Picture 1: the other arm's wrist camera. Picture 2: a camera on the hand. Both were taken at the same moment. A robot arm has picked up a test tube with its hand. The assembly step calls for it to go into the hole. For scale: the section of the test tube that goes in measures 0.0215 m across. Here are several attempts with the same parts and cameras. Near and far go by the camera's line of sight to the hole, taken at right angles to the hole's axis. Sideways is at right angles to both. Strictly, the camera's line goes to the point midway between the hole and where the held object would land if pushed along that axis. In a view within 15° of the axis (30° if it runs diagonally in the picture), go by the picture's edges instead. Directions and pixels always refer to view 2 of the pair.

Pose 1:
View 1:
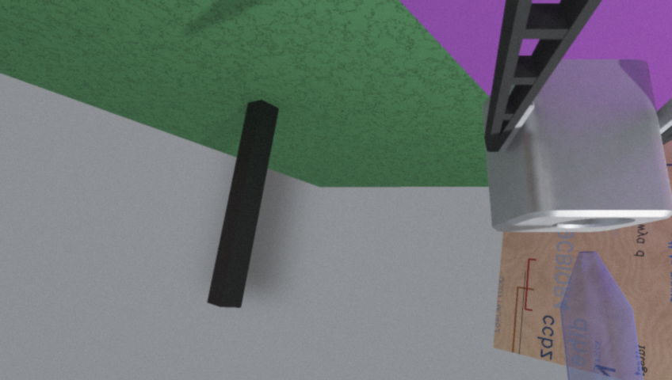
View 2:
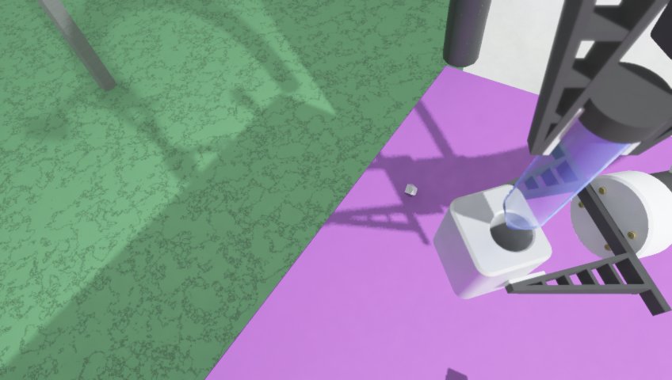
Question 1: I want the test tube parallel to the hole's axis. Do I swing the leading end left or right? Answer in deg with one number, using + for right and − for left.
0
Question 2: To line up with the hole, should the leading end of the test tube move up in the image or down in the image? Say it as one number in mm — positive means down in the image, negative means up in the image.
0
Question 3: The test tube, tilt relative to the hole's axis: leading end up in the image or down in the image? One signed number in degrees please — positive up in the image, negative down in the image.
0

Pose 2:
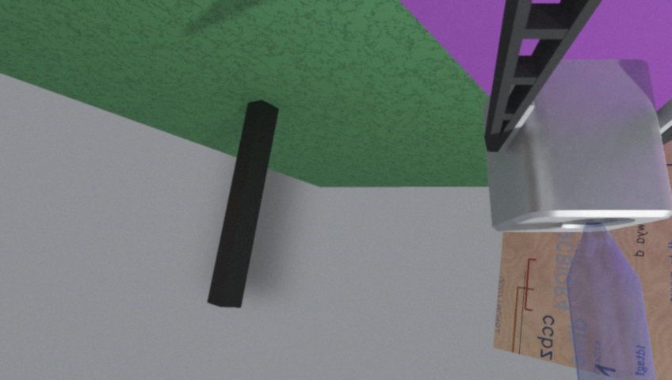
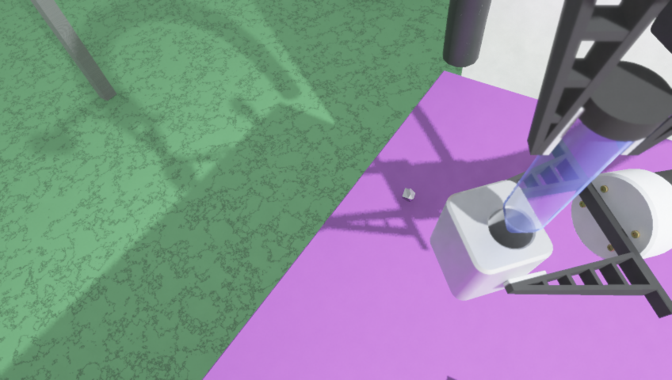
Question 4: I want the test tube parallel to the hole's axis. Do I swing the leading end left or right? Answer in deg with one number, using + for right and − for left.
0
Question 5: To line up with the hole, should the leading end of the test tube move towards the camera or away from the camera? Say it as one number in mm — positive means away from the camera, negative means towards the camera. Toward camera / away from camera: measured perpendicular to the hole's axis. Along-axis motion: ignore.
0
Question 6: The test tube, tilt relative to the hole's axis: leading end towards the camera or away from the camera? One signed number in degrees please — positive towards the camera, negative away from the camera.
0

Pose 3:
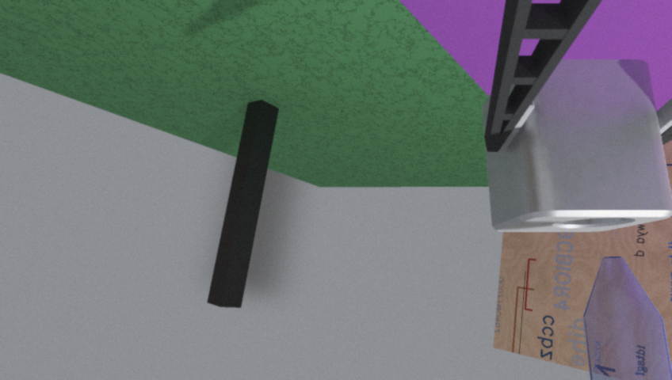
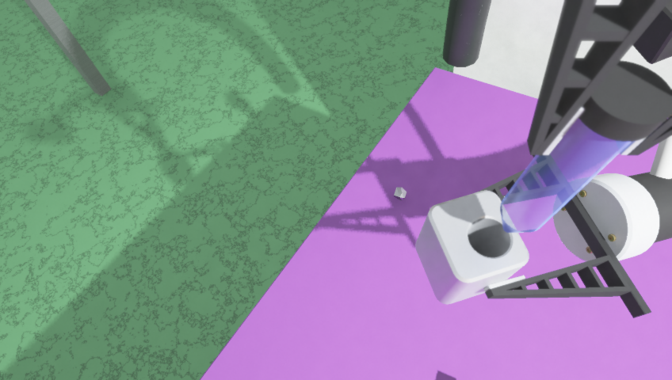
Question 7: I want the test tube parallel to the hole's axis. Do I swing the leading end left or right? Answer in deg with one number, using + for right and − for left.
2
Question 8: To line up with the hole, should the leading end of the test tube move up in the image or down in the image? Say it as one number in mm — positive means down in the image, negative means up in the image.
0
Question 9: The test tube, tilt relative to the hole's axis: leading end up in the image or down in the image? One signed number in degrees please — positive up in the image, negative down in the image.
-2

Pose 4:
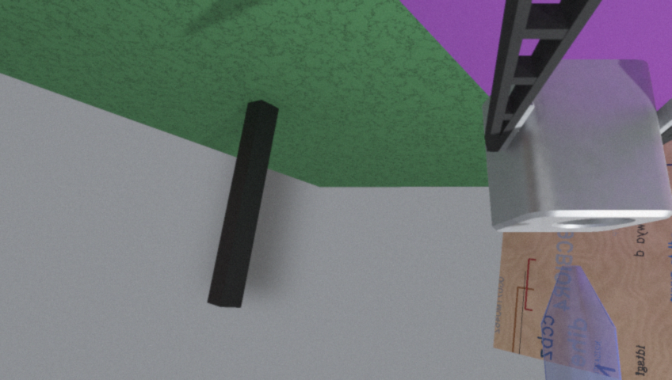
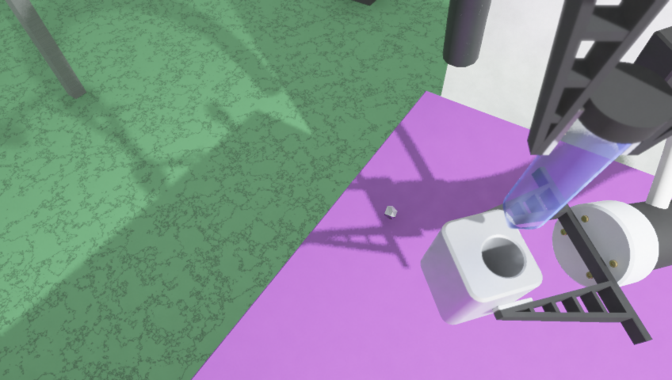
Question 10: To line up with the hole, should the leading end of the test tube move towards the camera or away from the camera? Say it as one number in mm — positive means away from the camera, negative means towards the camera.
-8
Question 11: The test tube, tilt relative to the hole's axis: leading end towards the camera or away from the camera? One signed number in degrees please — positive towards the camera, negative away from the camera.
-5

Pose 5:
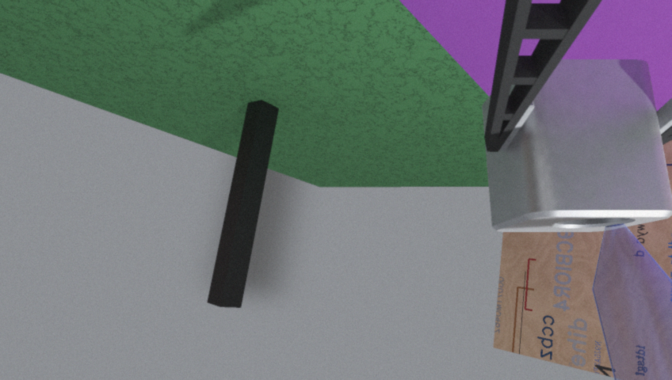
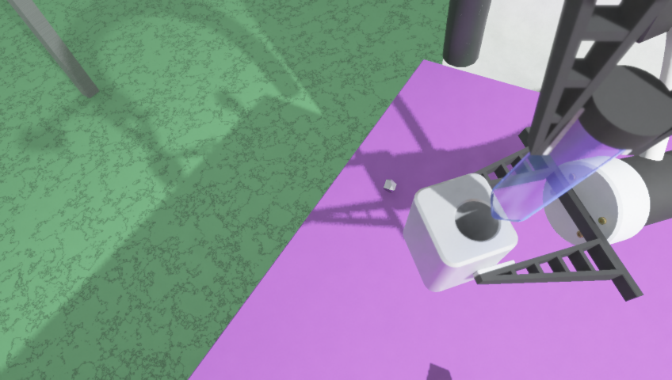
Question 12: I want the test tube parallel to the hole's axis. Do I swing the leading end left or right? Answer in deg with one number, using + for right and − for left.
4
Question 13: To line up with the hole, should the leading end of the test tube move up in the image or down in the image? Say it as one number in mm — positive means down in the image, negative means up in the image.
2
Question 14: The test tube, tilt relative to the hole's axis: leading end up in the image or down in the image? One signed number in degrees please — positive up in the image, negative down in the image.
4

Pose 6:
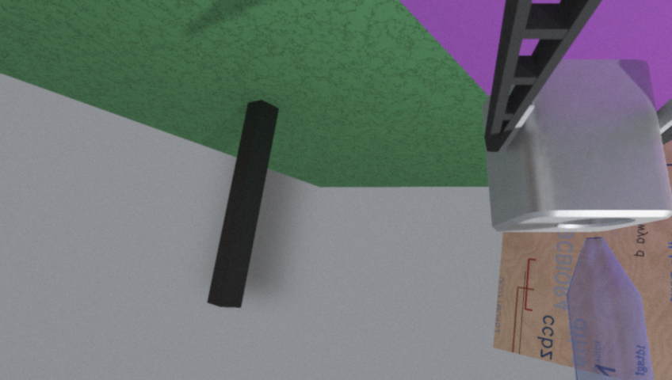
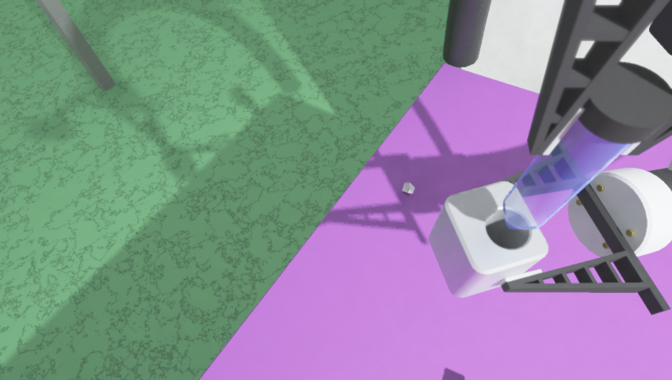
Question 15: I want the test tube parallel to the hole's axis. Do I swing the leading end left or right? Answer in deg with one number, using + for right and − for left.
0
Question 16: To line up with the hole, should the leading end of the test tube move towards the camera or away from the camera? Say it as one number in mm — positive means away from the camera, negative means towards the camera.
0
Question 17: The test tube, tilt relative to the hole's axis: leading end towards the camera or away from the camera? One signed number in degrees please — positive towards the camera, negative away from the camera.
0
